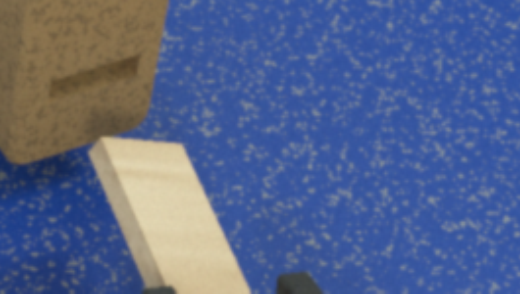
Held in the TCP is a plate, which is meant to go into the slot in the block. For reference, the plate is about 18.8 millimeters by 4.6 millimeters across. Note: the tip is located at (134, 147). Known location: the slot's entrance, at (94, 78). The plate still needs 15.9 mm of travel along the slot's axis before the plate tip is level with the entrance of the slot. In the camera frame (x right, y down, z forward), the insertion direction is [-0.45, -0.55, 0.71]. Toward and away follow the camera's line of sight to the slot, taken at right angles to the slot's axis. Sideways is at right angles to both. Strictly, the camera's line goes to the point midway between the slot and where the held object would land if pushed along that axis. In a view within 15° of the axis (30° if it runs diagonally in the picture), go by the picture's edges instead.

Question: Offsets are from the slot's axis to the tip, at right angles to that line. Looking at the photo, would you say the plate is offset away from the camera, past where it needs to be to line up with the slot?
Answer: Yes
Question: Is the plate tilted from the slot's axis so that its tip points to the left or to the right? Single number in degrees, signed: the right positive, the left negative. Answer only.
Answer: 13
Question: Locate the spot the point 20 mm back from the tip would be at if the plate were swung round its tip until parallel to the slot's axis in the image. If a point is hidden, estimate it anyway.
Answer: (193, 219)
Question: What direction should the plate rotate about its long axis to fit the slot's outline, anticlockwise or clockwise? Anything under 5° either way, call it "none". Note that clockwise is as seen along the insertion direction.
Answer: anticlockwise
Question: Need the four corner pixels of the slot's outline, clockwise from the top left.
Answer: (50, 81), (140, 54), (136, 75), (47, 102)
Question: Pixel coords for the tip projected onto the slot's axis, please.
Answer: (138, 132)
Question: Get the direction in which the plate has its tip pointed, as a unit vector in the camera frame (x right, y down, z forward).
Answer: [-0.28, -0.70, 0.65]
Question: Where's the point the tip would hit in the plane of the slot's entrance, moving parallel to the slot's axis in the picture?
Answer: (90, 93)
